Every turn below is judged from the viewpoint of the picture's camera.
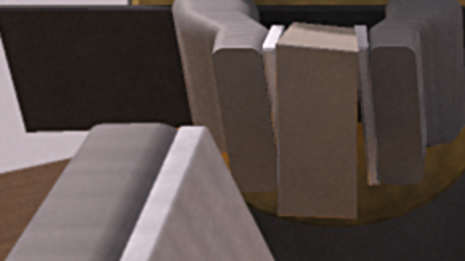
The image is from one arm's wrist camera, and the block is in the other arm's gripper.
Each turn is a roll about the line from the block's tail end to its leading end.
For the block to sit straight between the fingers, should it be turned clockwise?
No

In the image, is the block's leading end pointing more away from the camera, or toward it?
Toward

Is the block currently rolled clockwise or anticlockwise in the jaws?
Clockwise
